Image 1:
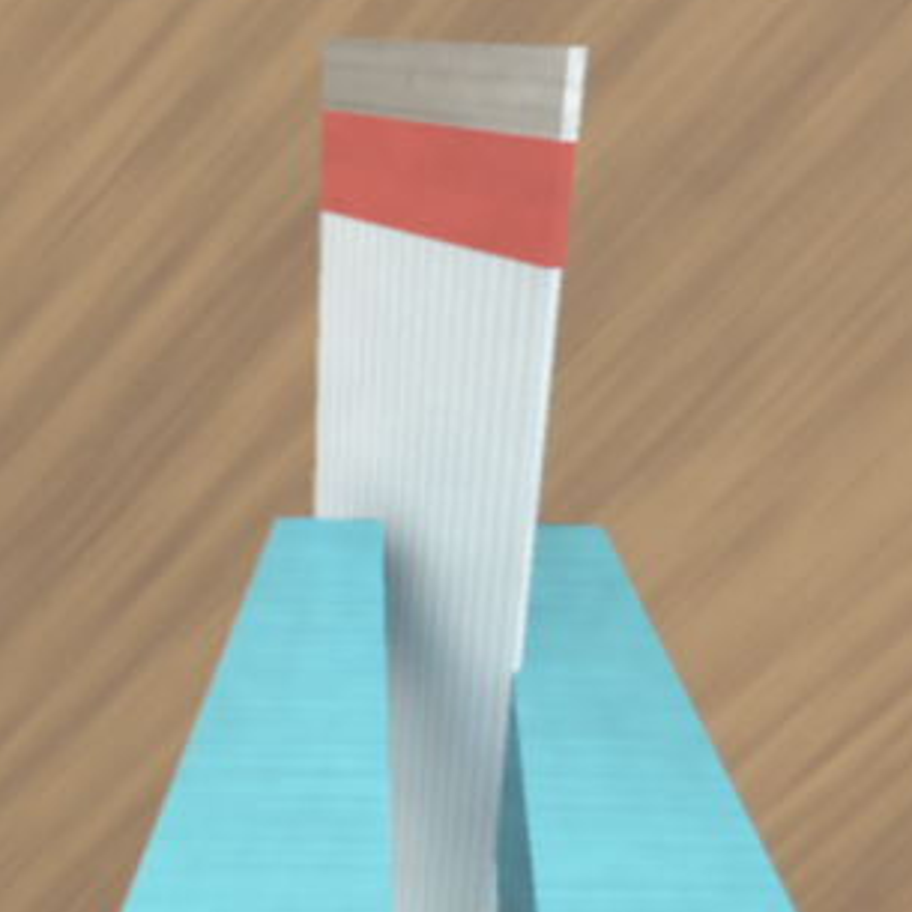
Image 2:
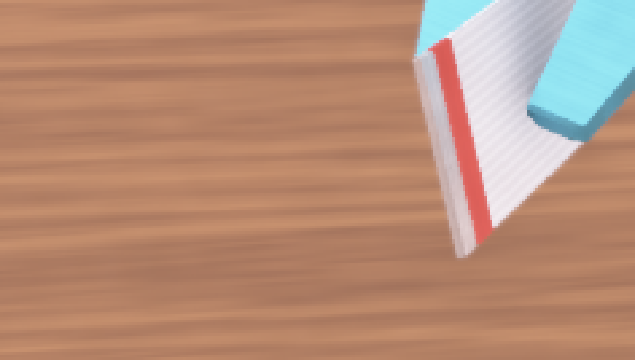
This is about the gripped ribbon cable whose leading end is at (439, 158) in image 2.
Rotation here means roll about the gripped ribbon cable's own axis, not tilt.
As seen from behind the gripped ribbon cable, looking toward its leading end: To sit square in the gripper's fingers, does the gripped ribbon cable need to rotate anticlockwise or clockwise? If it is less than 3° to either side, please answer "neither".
Anticlockwise
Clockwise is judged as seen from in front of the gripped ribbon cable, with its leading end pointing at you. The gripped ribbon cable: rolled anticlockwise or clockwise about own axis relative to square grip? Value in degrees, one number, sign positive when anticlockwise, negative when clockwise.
31
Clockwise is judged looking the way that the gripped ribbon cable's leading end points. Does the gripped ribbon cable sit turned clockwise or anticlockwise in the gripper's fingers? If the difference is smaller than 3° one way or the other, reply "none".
Clockwise
